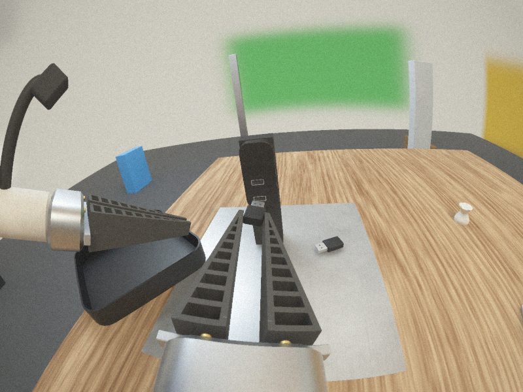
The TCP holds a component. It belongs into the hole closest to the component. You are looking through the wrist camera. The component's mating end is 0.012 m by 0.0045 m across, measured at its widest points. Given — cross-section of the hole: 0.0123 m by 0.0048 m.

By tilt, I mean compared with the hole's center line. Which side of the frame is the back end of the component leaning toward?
Left

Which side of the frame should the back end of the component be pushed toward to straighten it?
Right

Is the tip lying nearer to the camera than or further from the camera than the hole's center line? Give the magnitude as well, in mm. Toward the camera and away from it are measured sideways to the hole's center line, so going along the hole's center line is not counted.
4.9 mm nearer

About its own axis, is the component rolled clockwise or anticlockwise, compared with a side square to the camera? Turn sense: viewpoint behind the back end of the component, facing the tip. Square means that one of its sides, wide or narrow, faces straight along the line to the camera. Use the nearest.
Anticlockwise

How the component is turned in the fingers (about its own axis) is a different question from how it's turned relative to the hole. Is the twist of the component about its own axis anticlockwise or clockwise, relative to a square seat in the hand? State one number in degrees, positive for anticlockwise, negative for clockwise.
0

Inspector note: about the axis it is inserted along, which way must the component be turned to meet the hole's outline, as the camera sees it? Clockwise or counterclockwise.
counterclockwise

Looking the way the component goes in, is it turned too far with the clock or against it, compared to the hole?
With it

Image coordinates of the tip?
[258, 203]

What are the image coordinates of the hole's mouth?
[259, 198]

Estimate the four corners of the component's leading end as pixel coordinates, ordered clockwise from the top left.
[252, 200], [264, 202], [264, 206], [252, 204]

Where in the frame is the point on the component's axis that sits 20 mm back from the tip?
[254, 213]

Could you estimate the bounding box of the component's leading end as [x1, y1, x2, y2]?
[252, 200, 264, 206]

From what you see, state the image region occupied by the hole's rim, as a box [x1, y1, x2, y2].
[253, 196, 265, 201]

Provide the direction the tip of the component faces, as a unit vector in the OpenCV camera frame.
[0.15, -0.46, 0.88]

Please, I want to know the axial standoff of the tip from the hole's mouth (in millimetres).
19.1

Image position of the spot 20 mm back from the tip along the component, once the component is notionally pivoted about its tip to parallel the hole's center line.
[256, 213]

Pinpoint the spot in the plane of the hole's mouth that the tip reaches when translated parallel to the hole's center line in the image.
[259, 194]
